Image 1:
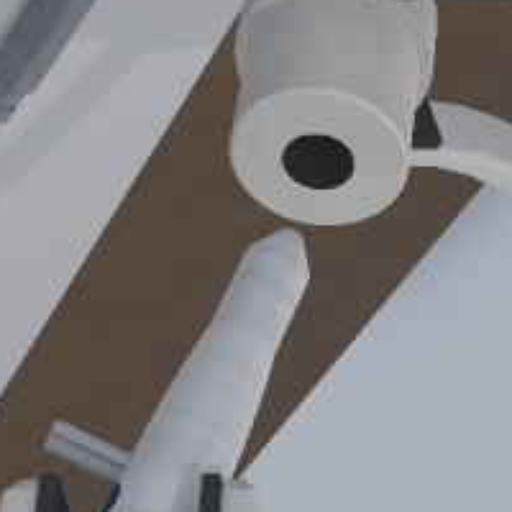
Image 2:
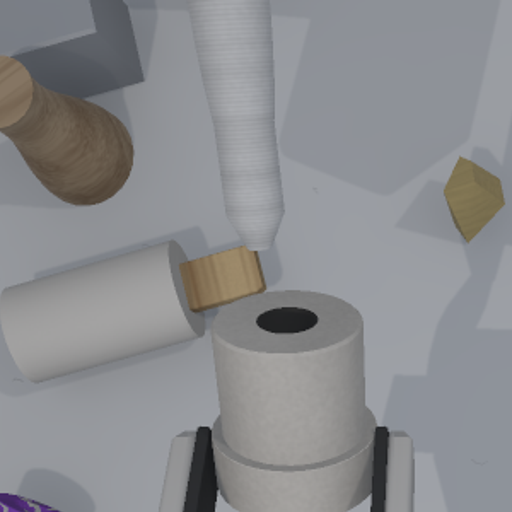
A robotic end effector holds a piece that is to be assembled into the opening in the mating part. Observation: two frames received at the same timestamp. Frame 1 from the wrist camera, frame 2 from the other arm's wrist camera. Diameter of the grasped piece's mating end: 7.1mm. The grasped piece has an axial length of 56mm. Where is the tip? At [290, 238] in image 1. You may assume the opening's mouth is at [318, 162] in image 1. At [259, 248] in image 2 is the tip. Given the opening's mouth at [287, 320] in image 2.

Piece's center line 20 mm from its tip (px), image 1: [223, 380]
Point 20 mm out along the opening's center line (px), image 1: [297, 302]
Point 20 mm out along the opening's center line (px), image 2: [276, 163]
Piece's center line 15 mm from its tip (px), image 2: [243, 120]
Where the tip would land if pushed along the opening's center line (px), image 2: [265, 315]
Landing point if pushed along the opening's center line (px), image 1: [299, 178]
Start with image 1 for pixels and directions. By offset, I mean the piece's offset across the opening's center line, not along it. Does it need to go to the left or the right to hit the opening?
right
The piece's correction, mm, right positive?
1.7 mm
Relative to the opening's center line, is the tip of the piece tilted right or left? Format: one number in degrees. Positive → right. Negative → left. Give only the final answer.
13
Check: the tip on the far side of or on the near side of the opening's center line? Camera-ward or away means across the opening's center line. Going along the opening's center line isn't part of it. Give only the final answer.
Far side
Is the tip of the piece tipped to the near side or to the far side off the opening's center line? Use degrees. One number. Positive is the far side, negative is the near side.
-3
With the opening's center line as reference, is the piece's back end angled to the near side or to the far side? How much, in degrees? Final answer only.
3° to the far side
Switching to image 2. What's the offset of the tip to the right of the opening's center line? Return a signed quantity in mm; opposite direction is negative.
-2.7
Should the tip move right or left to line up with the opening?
Right
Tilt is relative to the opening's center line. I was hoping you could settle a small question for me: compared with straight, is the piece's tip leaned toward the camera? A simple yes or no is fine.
Yes
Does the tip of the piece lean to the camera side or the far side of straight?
It leans to the camera side, by 13°.
